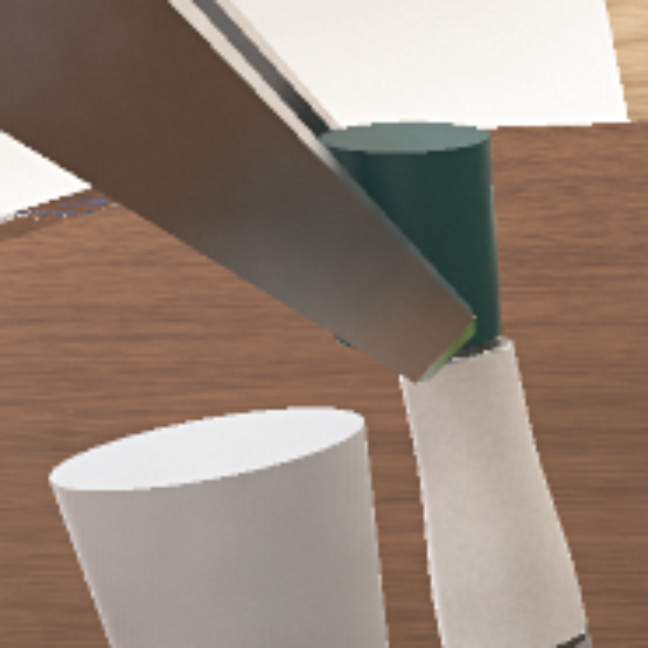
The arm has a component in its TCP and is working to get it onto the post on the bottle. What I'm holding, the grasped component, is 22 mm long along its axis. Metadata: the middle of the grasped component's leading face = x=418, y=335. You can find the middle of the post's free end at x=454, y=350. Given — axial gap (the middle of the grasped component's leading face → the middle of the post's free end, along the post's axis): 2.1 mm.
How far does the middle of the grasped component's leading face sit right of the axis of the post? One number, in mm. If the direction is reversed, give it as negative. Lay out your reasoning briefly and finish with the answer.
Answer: Lower end at x=418, y=335, post at x=454, y=350
Gap along the axis ≈ 2.1 mm
Pushed straight on, it lands at x=422, y=353
Its miss has a component of 31.8 px left
Scale that way ≈ 9.15 px/mm
Offset = 31.8 / 9.15 = 3.5 mm
Answer: -3.5
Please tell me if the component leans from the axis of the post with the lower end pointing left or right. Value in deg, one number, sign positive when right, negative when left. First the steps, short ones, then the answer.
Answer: Lower end at x=418, y=335
20 mm back along its center line: x=406, y=158
If it were straight, that would be at x=380, y=160
The difference has a component of 25.8 px right
At about 9.27 px/mm, that's 25.8 / 9.27 = 2.8 mm
Its top leans asin(2.8 / 20) = 8° that way, so its lower end points left
Answer: -8
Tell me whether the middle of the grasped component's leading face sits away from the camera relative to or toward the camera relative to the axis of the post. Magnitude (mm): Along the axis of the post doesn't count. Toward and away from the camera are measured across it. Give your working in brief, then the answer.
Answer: Lower end at x=418, y=335, post at x=454, y=350
Gap along the axis ≈ 2.1 mm
Pushed straight on, it lands at x=422, y=353
Its miss has a component of 2.9 px away from the camera
Scale that way ≈ 1.65 px/mm
Offset = 2.9 / 1.65 = 1.8 mm
Answer: Away, 1.8 mm
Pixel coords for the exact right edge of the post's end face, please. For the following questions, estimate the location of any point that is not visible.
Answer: x=512, y=340
